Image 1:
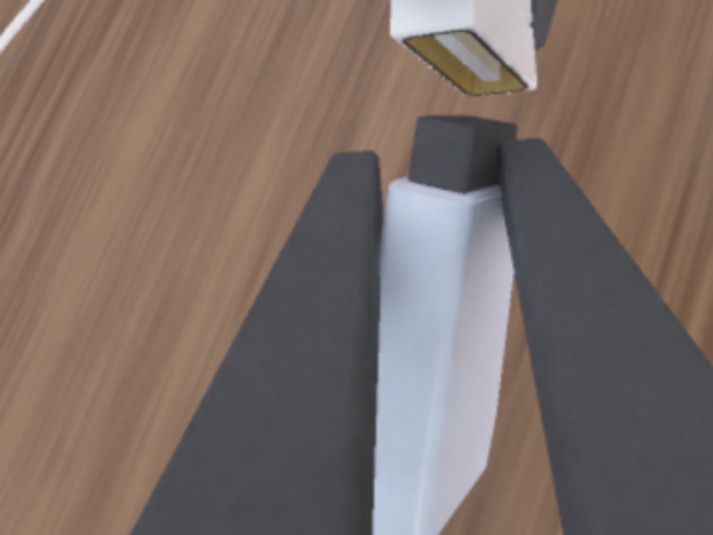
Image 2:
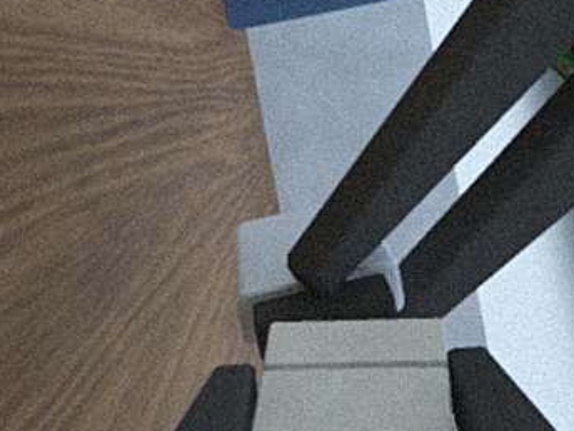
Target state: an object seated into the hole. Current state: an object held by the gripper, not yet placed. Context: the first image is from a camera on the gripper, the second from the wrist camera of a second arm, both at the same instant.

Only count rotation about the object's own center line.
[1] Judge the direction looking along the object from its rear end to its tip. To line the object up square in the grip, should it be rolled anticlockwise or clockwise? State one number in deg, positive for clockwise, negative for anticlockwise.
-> 18
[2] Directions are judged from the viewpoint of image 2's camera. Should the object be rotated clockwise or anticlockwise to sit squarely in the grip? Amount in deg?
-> Anticlockwise, 18 deg
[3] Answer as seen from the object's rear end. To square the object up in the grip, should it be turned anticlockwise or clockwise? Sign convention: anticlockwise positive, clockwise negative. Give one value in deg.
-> -18
